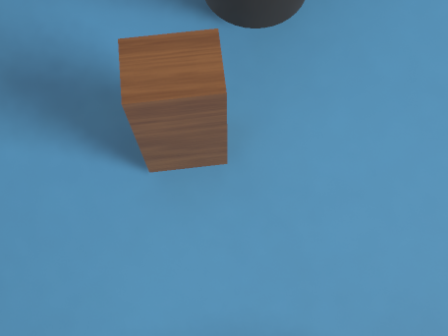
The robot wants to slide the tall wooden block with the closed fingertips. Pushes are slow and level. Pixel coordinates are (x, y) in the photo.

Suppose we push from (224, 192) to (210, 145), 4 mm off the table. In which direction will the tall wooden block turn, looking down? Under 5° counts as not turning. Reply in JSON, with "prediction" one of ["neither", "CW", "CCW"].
{"prediction": "CCW"}
